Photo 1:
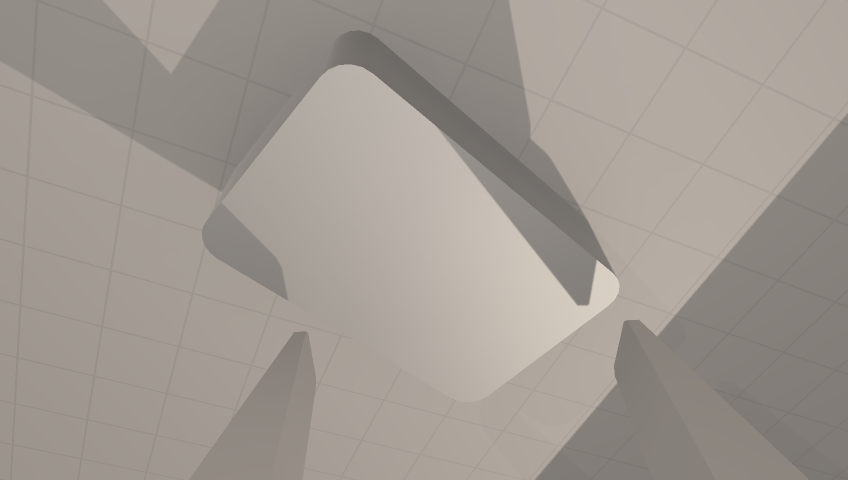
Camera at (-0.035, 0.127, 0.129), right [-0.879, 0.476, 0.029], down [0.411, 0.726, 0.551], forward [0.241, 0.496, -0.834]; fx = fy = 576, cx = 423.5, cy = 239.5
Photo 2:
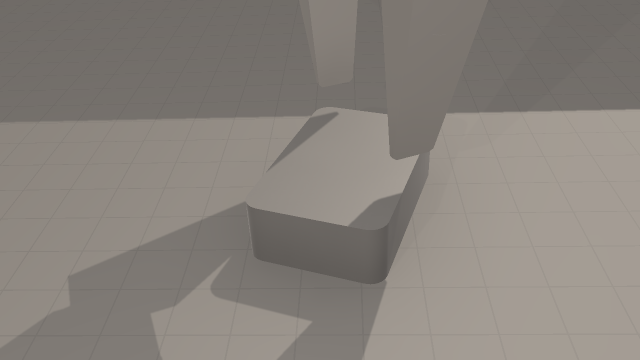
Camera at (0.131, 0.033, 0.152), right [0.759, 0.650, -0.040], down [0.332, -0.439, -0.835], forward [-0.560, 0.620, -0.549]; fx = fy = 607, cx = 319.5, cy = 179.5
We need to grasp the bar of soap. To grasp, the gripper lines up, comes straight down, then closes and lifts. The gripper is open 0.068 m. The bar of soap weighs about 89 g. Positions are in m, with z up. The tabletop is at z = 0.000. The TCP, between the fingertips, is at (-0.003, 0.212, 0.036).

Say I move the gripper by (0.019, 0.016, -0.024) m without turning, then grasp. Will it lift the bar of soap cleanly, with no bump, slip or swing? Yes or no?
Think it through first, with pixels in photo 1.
Open fingertips: (300, 354) and (544, 345)
Their height above the table: 0.012 m
Way in: clear.
The fingers overlap it by 0.012 m from their tips.
They meet a corner or a slope.
That's too steep for friction to hold.
Answer: No

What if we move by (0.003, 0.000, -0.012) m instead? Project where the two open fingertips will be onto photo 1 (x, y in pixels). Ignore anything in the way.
(307, 325) and (590, 315)

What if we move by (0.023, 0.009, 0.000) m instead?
(253, 414) and (537, 404)

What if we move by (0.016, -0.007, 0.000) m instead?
(234, 361) and (540, 350)

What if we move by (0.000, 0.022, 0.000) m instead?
(364, 412) and (646, 402)

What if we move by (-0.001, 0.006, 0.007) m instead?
(327, 394) and (641, 383)
